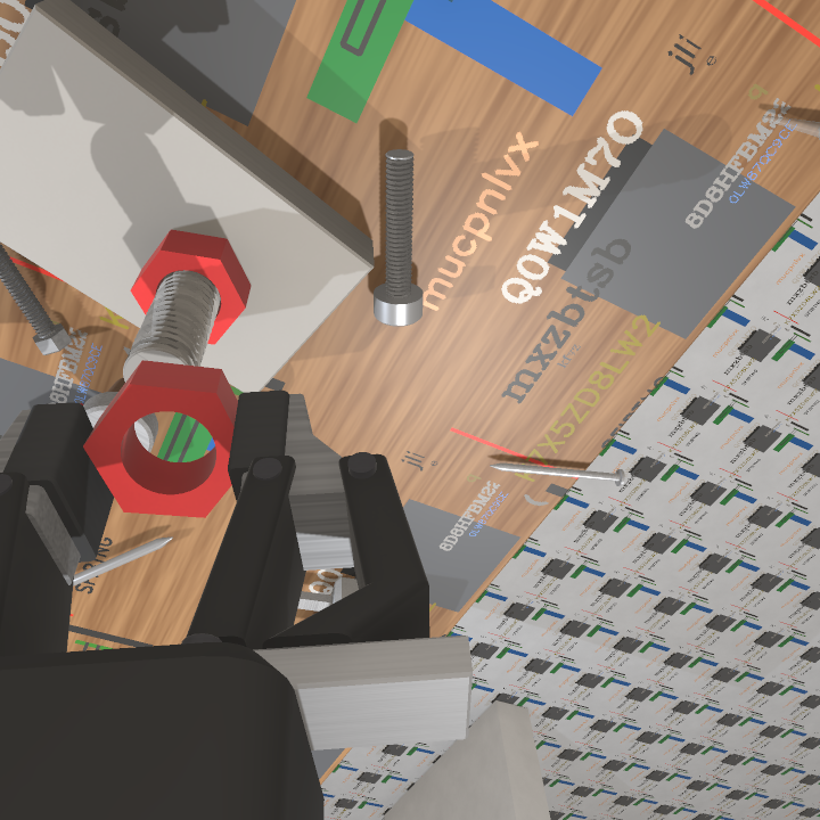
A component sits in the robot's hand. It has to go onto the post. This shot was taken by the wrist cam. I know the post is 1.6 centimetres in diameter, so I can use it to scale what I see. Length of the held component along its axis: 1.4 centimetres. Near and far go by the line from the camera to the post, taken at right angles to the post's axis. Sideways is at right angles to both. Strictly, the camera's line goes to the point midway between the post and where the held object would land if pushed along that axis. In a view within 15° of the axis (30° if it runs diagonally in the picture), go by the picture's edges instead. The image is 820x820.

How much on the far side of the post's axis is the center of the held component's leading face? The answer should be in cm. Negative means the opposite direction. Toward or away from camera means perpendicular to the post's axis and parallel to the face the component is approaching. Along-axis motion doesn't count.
-0.57
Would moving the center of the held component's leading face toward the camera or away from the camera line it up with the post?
away
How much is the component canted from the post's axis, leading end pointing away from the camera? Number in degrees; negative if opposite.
15
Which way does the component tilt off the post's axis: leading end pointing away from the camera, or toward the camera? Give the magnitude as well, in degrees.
15° away
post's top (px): (158, 378)
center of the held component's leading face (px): (178, 424)
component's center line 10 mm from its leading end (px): (171, 445)
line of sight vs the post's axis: 36°
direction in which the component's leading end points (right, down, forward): [-0.16, -0.38, 0.91]
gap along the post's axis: 2.05 cm
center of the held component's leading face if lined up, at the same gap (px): (136, 434)
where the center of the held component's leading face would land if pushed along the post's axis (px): (196, 368)
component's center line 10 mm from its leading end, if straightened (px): (168, 456)
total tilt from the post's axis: 15°
